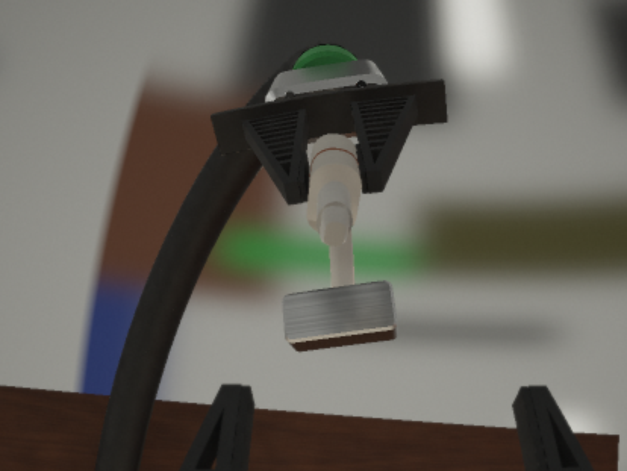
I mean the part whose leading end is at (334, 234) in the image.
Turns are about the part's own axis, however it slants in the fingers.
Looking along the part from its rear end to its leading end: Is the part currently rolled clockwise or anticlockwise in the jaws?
Anticlockwise
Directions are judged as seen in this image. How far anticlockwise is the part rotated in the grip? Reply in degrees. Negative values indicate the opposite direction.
-16
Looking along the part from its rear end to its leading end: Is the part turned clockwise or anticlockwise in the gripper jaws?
Anticlockwise
